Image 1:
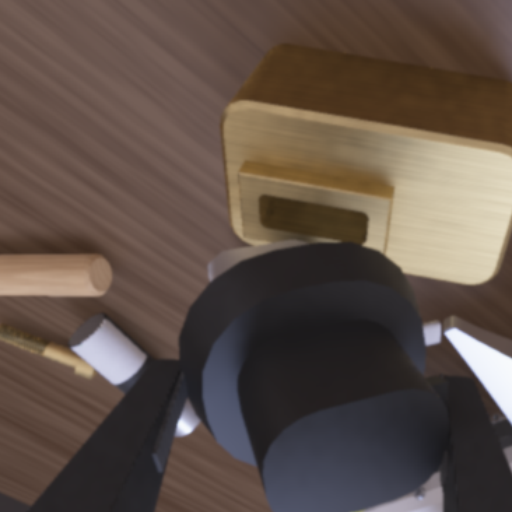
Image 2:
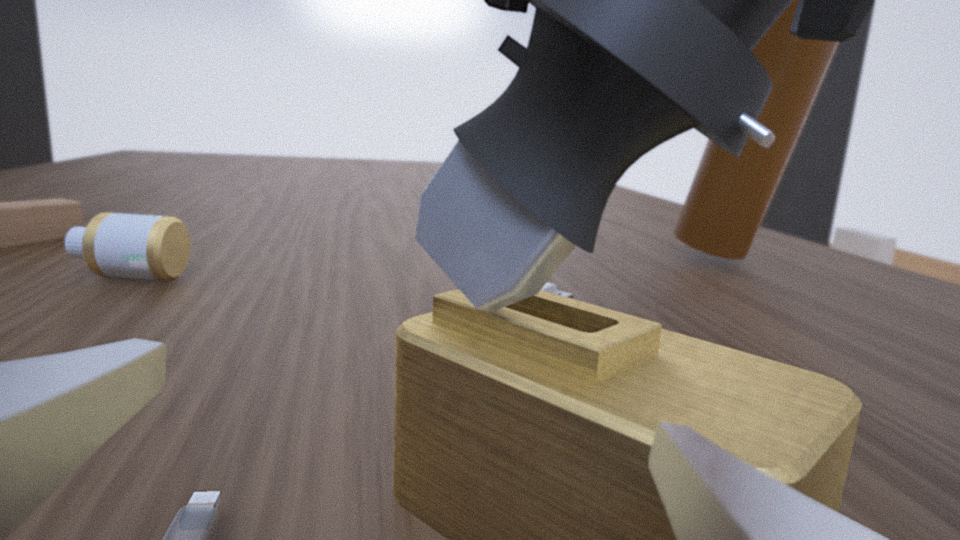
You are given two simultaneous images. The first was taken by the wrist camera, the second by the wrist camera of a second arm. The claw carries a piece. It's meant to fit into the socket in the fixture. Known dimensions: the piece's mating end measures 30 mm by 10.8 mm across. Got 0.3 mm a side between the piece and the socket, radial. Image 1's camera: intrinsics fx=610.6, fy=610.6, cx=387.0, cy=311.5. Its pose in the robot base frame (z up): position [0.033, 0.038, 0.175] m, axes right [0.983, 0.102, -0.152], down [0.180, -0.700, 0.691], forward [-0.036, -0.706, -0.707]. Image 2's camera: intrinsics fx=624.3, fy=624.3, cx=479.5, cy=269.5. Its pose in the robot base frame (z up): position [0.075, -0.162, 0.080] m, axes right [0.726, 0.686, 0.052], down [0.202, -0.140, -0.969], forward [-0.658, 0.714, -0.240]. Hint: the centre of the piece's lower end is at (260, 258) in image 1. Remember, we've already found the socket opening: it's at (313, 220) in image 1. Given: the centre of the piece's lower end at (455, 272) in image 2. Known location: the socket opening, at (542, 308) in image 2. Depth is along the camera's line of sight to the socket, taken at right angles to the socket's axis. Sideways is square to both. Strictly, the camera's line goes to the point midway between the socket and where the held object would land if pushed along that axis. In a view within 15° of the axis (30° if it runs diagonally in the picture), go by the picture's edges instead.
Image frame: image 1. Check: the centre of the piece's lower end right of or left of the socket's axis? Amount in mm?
9.1 mm left
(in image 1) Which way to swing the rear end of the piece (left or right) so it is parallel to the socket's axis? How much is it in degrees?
22° left
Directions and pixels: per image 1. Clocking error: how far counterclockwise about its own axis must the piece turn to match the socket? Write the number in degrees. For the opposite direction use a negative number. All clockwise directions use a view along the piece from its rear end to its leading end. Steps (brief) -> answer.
Across its leading end, its midline runs from (220, 264) to (298, 251)
Matched to the socket, that would run from (220, 261) to (298, 254)
So it's rolled about 5° counterclockwise
Final answer: -5
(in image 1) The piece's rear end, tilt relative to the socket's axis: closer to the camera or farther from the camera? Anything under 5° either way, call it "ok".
closer
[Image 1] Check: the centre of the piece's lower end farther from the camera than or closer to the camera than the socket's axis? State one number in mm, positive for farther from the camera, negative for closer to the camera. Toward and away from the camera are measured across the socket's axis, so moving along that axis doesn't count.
15.4
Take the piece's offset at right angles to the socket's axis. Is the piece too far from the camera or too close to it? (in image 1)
Too far from the camera, by 15.4 mm.
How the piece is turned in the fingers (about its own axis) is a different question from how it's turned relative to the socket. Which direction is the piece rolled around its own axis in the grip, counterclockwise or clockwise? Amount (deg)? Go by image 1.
4° counterclockwise
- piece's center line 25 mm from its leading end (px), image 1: (280, 299)
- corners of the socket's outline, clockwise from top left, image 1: (257, 193), (369, 212), (366, 246), (259, 227)
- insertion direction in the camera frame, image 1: [0.15, -0.69, 0.71]
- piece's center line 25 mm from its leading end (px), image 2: (530, 172)
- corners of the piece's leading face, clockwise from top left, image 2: (412, 236), (435, 239), (500, 310), (477, 310)
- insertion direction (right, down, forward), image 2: [-0.05, 0.97, 0.24]
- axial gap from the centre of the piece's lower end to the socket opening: 6.2 mm
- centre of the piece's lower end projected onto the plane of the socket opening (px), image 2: (454, 302)
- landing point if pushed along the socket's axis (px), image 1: (266, 244)
